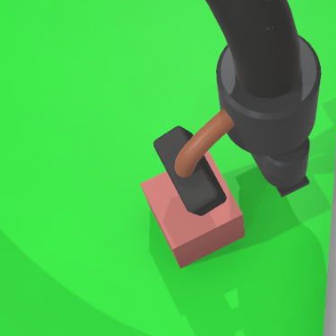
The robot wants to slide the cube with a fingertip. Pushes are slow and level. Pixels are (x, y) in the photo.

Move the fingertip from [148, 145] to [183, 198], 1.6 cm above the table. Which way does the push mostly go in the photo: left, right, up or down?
down

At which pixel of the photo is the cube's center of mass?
[194, 210]

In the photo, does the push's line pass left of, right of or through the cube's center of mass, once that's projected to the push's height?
Through it

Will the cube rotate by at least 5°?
No.
